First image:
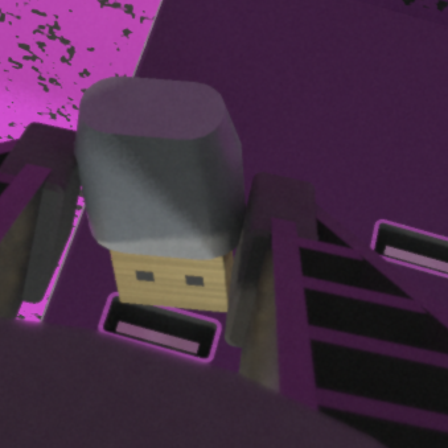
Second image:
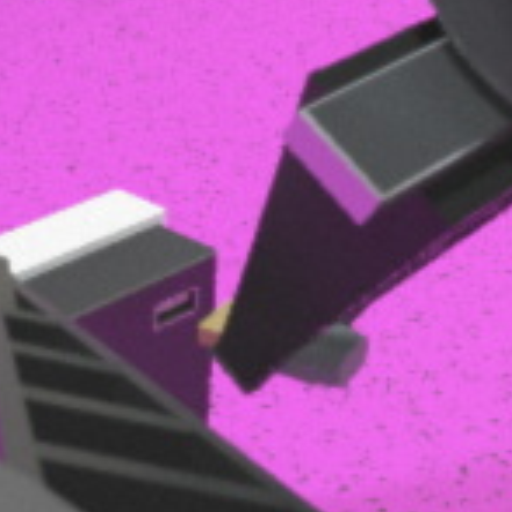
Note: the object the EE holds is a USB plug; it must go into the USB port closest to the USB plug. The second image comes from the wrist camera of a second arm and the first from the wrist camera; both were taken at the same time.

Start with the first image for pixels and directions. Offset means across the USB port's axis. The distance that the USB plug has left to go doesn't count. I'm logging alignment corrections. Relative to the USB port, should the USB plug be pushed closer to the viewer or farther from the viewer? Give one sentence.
It should be pushed farther from the viewer.
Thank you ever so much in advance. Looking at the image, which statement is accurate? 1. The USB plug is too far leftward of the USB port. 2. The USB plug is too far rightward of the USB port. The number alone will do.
2
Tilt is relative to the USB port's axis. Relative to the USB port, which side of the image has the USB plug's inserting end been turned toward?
Right
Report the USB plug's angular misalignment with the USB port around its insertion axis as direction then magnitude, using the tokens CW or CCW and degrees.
CCW 4.1
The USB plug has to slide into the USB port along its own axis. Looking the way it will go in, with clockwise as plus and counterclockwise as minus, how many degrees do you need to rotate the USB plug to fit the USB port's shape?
+4.1°
